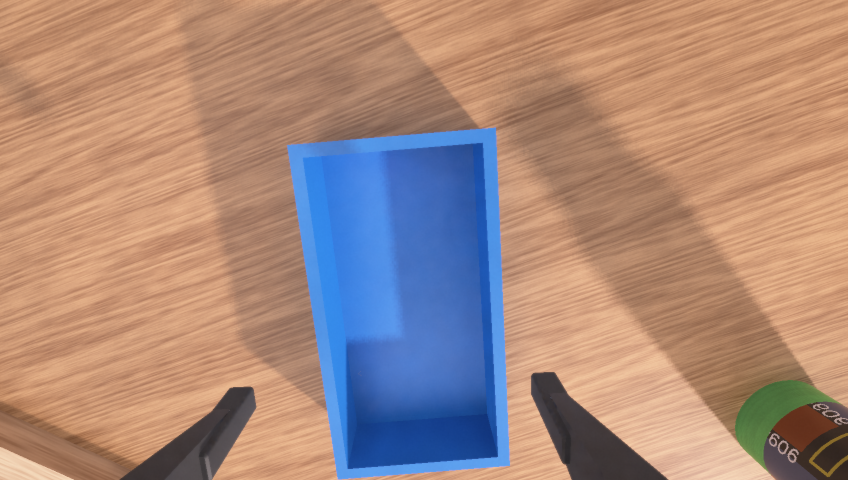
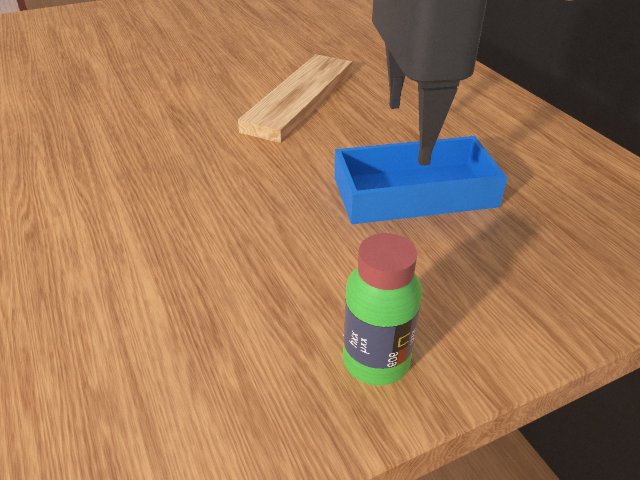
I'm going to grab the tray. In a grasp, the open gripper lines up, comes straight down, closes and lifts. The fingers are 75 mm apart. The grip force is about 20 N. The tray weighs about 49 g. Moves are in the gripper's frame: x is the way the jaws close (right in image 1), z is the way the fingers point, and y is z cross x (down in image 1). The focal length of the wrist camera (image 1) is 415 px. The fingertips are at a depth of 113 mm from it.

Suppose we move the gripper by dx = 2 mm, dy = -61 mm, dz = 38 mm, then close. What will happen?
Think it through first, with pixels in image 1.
Open fingertips: [282, 162] and [509, 152]
Their height above the table: 13 mm
Way in: clear.
The fingers overlap it by 14 mm from their tips.
Width at the pads: 61 mm
Once gripped, the pads press on it head-on.
Weight: about 49 g
Center of mass: [410, 301], 54 mm horizontally from the middle of where it's gripped
The pads can hold that.
Answer: It's held firmly, and lifts cleanly.
